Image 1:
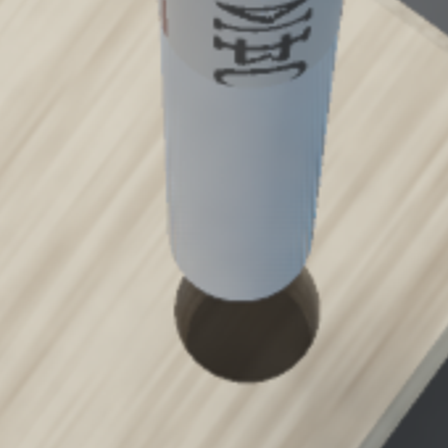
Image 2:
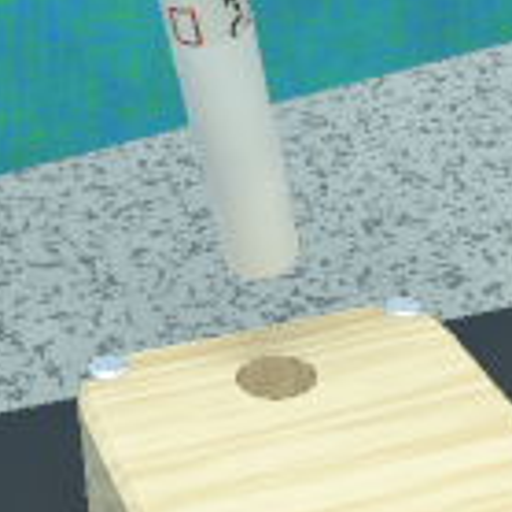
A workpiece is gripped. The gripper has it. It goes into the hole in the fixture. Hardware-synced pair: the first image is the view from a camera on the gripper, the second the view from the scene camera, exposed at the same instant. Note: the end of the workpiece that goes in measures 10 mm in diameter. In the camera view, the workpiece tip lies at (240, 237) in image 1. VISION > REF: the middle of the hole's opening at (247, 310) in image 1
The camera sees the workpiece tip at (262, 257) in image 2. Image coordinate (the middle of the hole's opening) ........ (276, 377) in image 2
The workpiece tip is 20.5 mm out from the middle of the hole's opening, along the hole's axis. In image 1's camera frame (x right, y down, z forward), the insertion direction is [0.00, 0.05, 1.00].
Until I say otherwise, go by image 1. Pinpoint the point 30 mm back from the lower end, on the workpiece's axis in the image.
(248, 50)
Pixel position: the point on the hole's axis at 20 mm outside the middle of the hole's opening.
(246, 284)
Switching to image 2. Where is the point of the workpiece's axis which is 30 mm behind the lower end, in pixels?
(219, 65)
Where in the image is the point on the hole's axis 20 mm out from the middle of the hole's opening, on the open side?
(274, 250)
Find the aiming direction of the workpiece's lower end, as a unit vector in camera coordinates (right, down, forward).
[0.12, 0.72, 0.68]
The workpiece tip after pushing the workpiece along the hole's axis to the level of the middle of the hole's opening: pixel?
(266, 388)
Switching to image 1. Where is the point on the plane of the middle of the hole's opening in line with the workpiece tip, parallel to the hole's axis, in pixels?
(242, 269)
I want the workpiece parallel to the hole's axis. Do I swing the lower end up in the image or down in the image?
up
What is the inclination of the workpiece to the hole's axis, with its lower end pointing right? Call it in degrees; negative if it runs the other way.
-1
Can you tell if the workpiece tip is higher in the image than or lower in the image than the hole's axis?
higher
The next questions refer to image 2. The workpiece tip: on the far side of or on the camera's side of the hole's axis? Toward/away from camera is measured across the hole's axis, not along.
camera's side
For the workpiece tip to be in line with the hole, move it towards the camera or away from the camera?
away
